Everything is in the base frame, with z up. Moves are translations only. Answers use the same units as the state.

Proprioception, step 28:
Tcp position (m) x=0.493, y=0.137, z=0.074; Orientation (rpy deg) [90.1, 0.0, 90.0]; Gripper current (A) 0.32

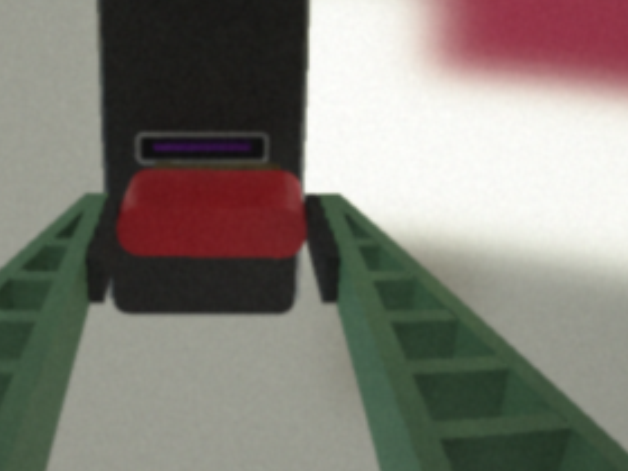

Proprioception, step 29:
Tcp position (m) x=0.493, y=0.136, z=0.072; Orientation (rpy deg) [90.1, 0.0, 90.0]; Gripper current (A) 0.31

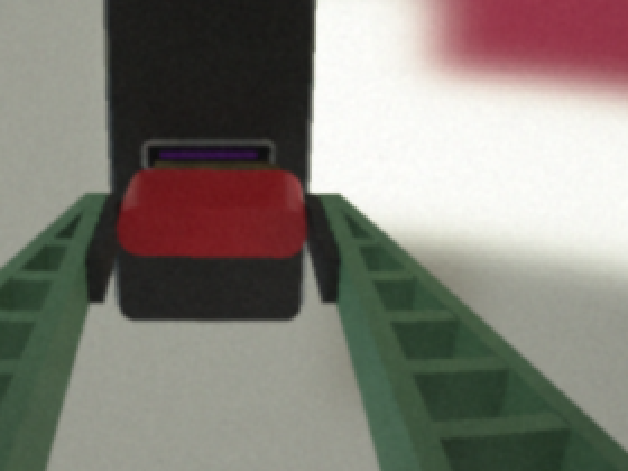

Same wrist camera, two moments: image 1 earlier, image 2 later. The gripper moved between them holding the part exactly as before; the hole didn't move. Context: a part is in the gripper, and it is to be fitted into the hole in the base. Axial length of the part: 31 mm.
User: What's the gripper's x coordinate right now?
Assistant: 0.493 m
